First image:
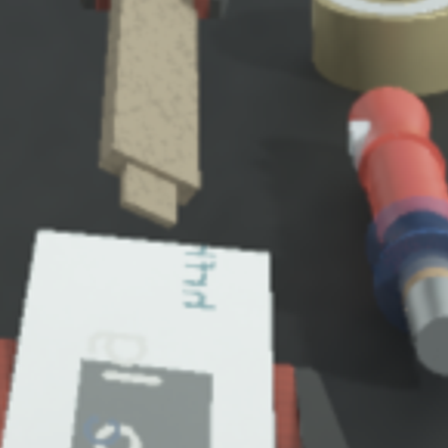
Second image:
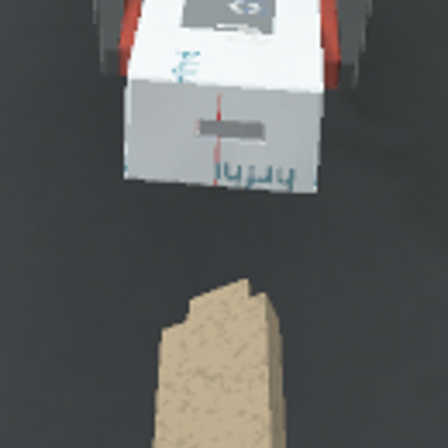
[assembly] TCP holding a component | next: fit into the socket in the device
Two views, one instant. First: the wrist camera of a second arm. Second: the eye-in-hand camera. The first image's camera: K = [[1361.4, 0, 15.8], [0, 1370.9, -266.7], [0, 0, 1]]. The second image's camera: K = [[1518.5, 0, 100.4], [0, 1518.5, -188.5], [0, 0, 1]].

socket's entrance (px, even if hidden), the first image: [140, 282]
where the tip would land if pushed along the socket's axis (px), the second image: [227, 203]
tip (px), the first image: [147, 214]
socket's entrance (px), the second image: [230, 131]
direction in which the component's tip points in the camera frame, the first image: [-0.11, 0.45, -0.88]
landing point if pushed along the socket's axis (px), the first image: [137, 348]
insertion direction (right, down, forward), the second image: [0.12, -0.27, 0.95]
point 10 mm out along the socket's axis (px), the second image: [227, 168]

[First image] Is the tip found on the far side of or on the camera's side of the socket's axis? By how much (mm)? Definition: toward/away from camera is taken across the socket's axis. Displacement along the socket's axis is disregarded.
far side, 11 mm
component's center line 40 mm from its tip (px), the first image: [153, 18]

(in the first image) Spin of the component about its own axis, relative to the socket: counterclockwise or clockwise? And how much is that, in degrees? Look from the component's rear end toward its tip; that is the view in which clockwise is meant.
counterclockwise, 27 deg

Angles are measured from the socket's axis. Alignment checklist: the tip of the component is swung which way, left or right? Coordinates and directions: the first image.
right

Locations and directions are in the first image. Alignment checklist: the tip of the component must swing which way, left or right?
left
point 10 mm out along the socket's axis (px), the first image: [146, 216]
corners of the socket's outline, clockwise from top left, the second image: [197, 120], [264, 125], [263, 141], [196, 136]
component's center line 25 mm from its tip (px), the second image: [219, 430]
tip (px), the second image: [220, 293]
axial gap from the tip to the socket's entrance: 21 mm

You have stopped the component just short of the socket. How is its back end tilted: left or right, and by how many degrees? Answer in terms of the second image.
Right, 2°

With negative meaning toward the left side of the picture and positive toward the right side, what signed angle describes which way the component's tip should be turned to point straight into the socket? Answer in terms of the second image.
+2°
